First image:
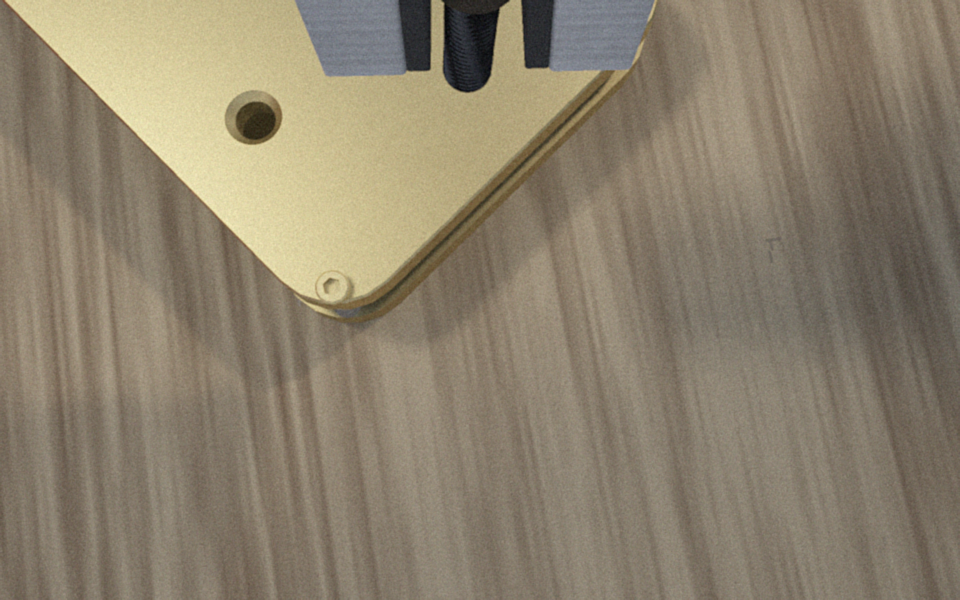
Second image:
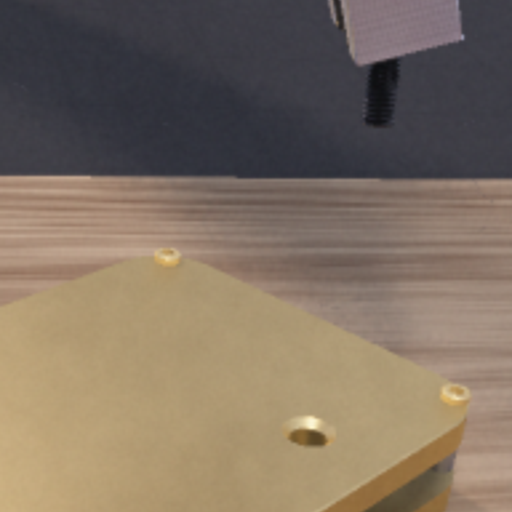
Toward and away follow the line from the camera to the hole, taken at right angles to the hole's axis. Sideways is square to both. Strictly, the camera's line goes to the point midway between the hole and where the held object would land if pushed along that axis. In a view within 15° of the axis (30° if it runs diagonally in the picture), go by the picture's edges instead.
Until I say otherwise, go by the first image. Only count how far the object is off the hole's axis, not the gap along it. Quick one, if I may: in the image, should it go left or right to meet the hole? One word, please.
left
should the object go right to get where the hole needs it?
no
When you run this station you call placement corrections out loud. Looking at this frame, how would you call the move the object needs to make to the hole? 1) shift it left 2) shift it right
1
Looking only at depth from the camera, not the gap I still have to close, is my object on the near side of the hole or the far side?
It's on the near side.
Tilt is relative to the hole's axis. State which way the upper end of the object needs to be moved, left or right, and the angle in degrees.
Left, 3.6 degrees
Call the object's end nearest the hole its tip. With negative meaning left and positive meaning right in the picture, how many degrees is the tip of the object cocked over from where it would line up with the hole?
-3.6°
